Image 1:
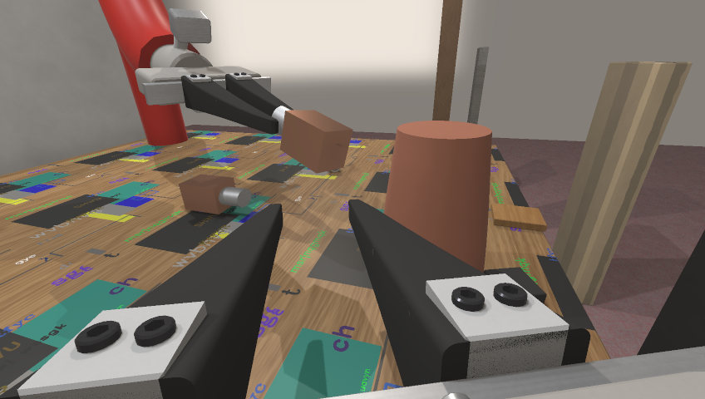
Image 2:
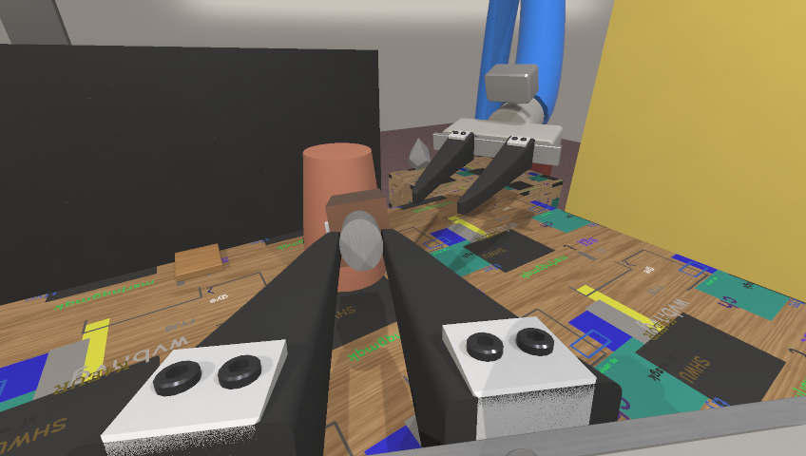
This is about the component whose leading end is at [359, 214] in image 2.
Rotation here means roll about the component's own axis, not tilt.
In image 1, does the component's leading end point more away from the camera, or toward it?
Toward
